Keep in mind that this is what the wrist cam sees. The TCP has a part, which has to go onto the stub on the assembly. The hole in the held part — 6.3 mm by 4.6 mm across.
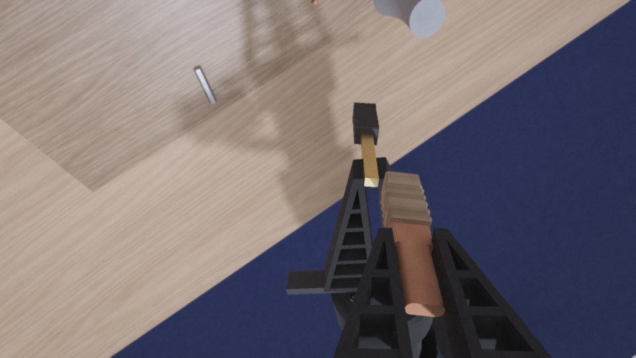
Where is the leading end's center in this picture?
[399, 184]
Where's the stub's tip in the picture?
[371, 182]
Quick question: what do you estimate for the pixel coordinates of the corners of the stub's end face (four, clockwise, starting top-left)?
[365, 178], [378, 178], [377, 186], [364, 186]
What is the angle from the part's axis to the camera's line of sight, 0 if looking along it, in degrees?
35
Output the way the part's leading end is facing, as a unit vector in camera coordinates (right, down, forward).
[0.04, -0.56, 0.83]
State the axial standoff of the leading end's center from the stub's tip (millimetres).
1.9
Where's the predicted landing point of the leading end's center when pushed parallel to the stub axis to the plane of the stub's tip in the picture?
[398, 182]
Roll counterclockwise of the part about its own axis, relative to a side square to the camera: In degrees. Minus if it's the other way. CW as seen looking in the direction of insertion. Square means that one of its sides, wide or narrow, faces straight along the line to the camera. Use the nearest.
-21
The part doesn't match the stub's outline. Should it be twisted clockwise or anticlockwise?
anticlockwise
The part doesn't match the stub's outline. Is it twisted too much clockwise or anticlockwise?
clockwise
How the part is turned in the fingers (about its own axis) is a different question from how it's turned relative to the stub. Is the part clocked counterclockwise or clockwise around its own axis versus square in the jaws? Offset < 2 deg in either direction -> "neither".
clockwise
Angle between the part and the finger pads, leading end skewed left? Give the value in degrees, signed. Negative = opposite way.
0
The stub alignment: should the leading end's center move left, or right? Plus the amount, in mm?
11.4 mm left
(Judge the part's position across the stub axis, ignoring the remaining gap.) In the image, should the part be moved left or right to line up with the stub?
Left
